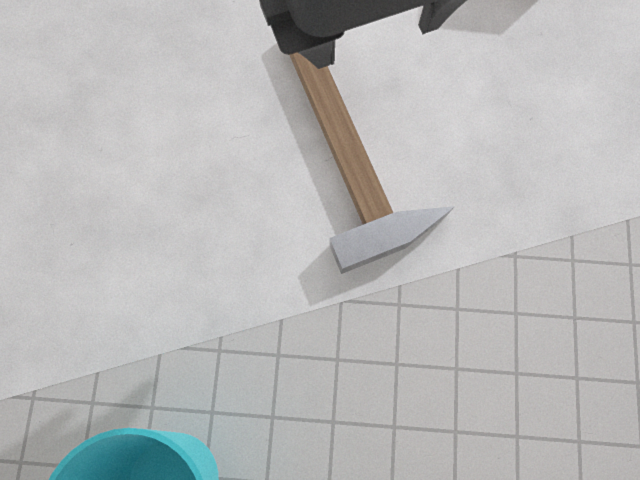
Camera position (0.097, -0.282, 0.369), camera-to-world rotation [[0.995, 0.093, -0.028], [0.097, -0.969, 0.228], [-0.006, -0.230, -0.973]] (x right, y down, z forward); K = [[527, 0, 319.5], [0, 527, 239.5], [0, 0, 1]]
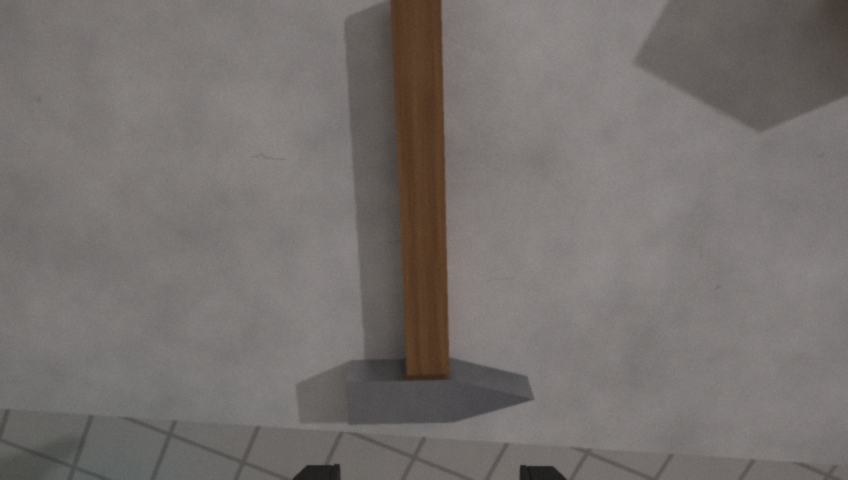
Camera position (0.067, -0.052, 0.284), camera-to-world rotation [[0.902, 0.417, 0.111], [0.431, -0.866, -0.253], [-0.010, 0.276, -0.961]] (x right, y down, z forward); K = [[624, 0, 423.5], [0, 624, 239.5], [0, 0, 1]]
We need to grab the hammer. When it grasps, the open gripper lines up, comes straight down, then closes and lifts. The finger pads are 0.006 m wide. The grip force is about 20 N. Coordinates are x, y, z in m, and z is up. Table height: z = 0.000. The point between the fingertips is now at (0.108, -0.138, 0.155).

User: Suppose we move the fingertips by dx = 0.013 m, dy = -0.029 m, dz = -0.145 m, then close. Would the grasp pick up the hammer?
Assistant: Yes
